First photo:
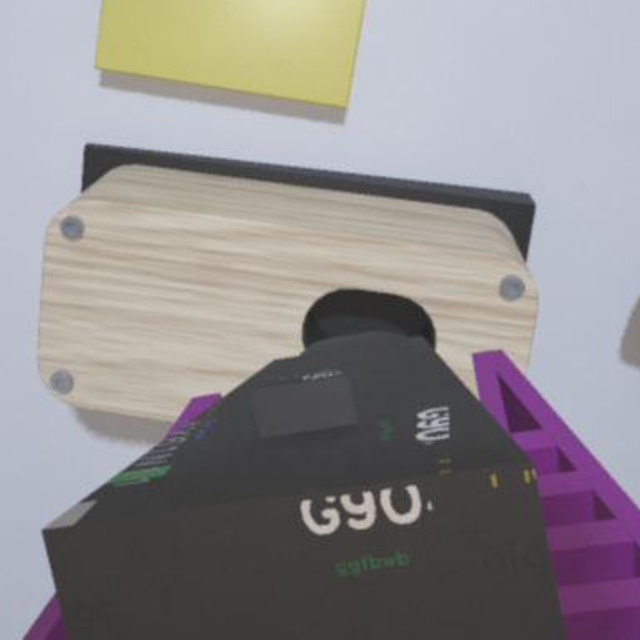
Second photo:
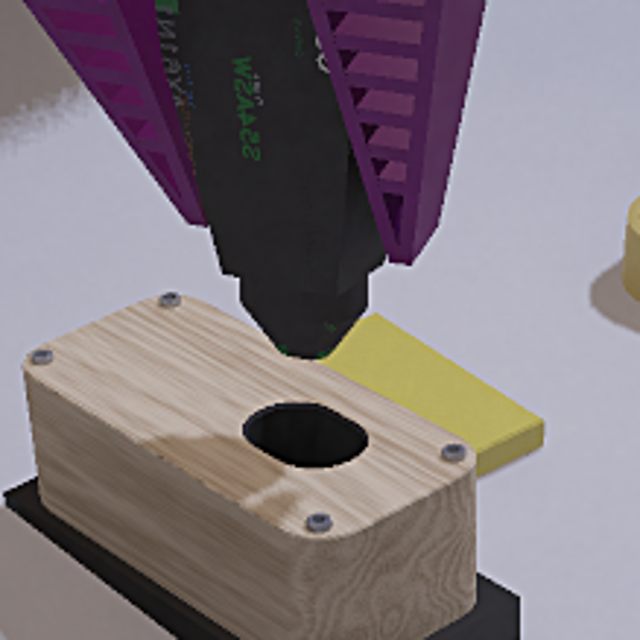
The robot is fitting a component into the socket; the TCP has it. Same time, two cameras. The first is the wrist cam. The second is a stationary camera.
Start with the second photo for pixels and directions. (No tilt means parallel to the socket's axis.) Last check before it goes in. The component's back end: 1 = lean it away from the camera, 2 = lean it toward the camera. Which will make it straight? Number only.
2
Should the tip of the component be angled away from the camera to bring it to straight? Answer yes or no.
yes
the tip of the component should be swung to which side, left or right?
right
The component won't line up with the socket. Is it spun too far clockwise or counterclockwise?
It's spun 18.9° too far counterclockwise.
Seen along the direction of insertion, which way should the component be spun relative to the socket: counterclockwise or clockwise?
It should be spun clockwise.
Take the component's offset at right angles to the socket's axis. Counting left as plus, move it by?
0.9 mm
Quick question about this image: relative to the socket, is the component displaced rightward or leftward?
It's displaced rightward.
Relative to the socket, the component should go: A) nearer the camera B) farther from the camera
A
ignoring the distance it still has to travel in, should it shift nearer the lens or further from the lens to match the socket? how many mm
nearer the lens, 1.9 mm
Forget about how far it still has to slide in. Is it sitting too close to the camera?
No
